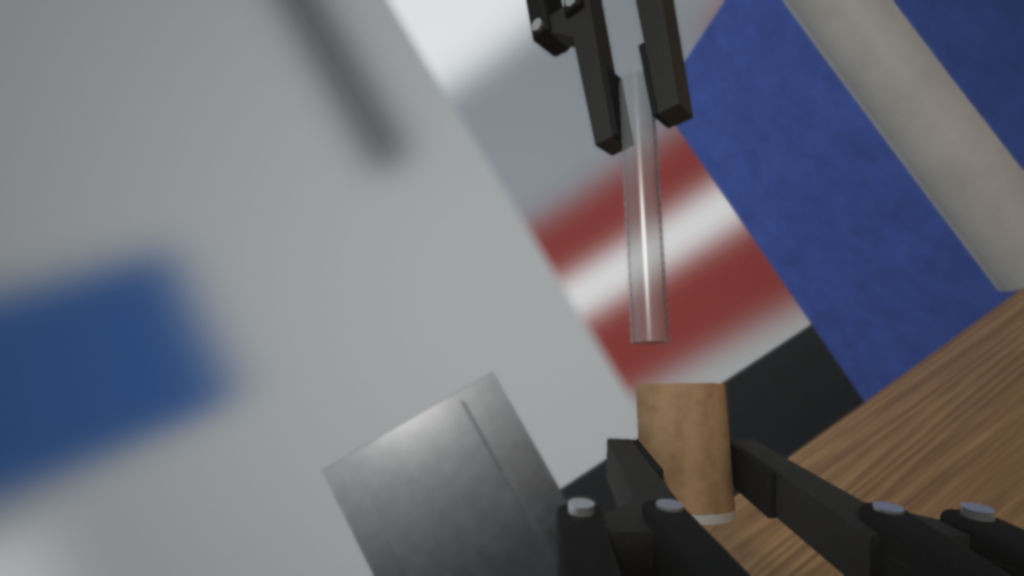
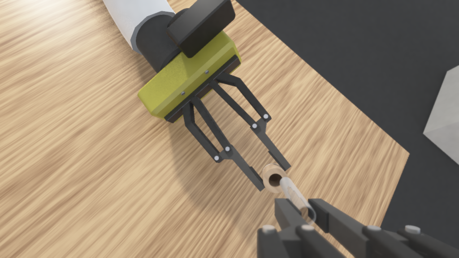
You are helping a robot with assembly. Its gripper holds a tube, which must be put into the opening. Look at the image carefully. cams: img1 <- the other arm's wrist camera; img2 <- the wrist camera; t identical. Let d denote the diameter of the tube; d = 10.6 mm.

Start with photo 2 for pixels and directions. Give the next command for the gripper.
Move the tube 7.7 mm left. Then slide it straight in.

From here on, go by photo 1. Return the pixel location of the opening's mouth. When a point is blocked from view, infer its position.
[679, 384]

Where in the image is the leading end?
[650, 342]

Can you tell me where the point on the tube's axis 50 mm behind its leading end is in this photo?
[641, 178]

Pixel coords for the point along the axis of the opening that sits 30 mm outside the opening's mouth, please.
[672, 276]

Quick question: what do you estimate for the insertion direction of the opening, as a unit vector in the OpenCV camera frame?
[0.00, 0.98, -0.20]

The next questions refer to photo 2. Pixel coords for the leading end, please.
[285, 183]

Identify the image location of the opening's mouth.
[275, 180]

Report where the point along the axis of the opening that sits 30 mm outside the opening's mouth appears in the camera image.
[279, 188]

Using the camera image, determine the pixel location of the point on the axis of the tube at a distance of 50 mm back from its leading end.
[295, 198]

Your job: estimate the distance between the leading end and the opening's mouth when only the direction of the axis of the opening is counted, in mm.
11.7 mm

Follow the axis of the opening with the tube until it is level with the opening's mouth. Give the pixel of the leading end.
[284, 180]

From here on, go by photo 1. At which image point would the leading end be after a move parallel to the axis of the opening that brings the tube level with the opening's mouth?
[652, 384]
